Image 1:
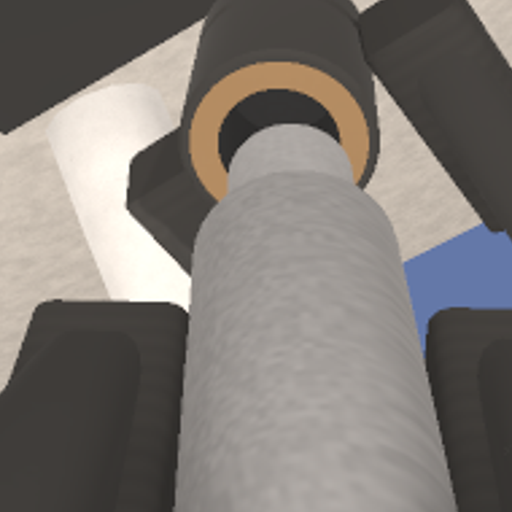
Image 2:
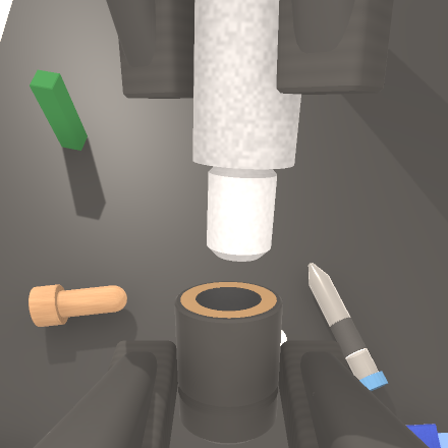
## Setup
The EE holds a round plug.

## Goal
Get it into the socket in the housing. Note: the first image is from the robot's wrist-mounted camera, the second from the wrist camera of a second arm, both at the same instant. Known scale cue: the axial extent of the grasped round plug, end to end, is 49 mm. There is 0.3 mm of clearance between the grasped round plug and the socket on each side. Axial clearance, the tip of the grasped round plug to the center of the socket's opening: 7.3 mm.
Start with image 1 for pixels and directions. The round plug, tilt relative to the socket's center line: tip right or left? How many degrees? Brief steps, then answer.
Tip at [289, 172]
30 mm back along its center line: [306, 402]
If it were straight, that would be at [281, 402]
The difference has a component of 25.1 px right
At about 16.81 px/mm, that's 25.1 / 16.81 = 1.5 mm
Its tail end leans asin(1.5 / 30) = 3° that way, so its tip points left
Answer: 3° left
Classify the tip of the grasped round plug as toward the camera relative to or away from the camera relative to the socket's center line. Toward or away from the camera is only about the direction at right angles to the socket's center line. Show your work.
Image 1: tip at [289, 172], socket at [279, 145]
Image 2: tip at [238, 254], socket at [228, 298]
Let g be the gap along the axis, d the offset away from image 1's camera, and s the offset to the right in image 1
s ≈ 1.0 mm
In image 1 it looks 2.1 mm out along the axis: 0.44 g + 0.9 d - 0.01 s = 2.1
In image 2 it looks 7.0 mm out along the axis: 0.93 g - 0.3 d - 0.22 s = 7.0
Solving: g = 7.4 mm, d = -1.3 mm
Answer: toward
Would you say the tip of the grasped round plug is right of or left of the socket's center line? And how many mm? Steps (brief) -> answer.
Tip at [289, 172], socket at [279, 145]
Gap along the axis ≈ 7.3 mm
Pushed straight in, it lands at [291, 133]
Its miss has a component of 11.5 px right
Scale that way ≈ 11.48 px/mm
Offset = 11.5 / 11.48 = 1.0 mm
Answer: 1.0 mm right
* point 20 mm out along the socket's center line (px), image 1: [272, 265]
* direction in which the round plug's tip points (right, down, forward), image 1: [-0.04, -0.47, 0.88]
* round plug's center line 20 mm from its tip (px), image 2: [245, 117]
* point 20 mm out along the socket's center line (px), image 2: [229, 171]
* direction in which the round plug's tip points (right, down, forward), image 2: [-0.04, 0.91, 0.41]
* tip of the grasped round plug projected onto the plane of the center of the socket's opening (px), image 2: [237, 297]
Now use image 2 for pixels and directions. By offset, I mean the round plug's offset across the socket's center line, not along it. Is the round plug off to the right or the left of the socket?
It's off to the right.
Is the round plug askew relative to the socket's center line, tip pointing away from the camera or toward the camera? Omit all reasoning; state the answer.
away
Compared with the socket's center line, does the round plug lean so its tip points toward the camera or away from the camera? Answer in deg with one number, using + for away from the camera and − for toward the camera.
2
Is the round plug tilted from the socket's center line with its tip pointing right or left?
left
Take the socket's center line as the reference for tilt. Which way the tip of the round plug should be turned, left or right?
It should be turned to the right.
